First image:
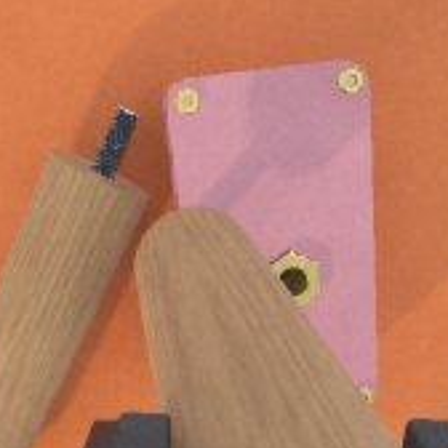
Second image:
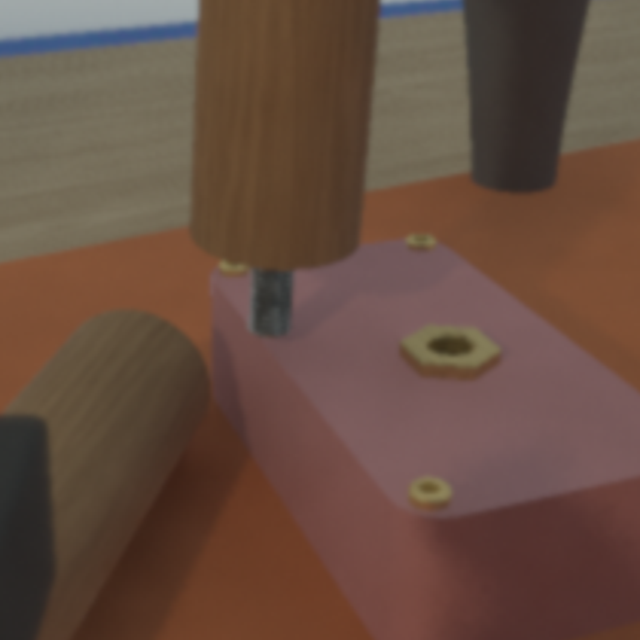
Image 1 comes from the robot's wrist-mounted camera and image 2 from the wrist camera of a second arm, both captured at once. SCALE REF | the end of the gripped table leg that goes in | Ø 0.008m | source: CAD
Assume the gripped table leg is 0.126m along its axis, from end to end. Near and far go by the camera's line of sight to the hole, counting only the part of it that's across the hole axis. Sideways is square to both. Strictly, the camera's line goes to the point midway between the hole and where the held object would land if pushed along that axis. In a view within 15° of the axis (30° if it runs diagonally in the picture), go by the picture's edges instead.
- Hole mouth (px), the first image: (293, 283)
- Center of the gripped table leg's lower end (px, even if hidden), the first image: (186, 243)
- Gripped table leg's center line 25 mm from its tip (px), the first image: (198, 274)
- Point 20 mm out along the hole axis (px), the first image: (311, 305)
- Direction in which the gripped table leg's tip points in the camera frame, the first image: [-0.14, -0.39, 0.91]
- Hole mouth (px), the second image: (450, 344)
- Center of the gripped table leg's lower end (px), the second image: (269, 329)
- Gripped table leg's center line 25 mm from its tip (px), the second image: (277, 202)
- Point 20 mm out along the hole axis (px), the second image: (456, 240)
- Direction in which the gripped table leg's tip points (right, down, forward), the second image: [-0.08, 0.91, 0.40]
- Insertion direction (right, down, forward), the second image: [-0.02, 0.94, 0.35]
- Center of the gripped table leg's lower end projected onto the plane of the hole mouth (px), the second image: (269, 332)
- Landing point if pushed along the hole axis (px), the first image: (186, 243)

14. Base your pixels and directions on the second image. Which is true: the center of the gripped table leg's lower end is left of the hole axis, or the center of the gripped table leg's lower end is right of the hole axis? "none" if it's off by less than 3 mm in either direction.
Left

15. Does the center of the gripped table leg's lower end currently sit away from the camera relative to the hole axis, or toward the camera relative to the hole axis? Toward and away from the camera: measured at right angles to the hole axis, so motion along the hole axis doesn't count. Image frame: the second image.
Away

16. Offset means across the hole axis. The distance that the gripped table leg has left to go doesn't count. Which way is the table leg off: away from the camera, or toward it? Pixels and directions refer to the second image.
away

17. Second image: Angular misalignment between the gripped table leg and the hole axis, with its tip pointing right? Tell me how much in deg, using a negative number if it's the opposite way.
-3

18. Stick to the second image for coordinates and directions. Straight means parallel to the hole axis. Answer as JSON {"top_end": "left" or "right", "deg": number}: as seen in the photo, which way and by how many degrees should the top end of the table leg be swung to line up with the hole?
{"top_end": "left", "deg": 3}

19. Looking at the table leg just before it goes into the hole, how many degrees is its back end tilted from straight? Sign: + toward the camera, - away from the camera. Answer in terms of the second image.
+3°
